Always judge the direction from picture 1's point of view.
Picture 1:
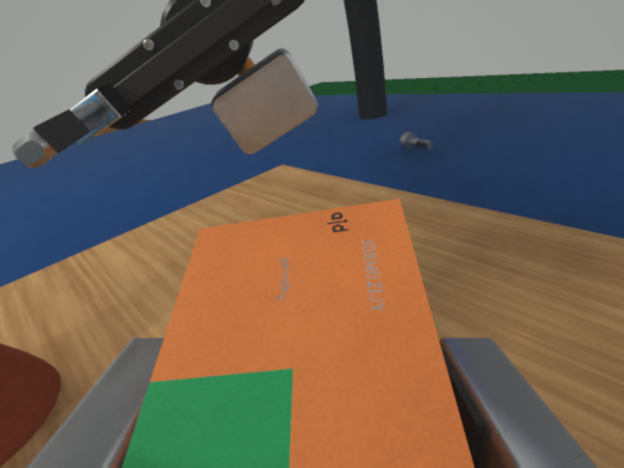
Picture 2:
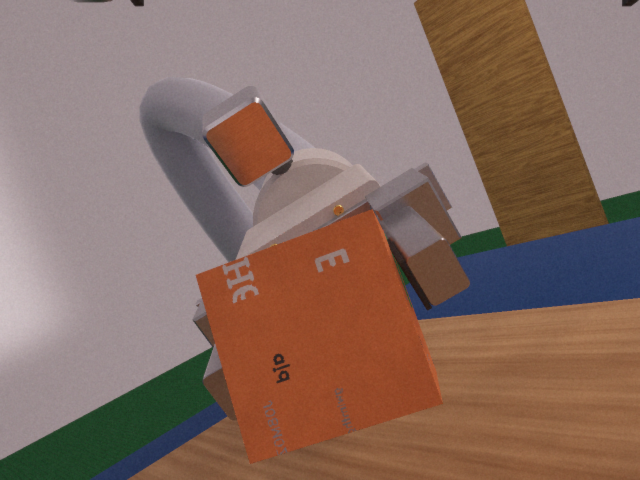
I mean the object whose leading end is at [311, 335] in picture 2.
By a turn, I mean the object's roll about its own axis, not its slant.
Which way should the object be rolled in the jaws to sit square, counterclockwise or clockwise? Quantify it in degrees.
11 degrees clockwise

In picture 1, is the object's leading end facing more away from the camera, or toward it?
away

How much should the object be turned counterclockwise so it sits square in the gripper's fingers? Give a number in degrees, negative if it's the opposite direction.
-11

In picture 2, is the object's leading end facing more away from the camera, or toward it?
toward
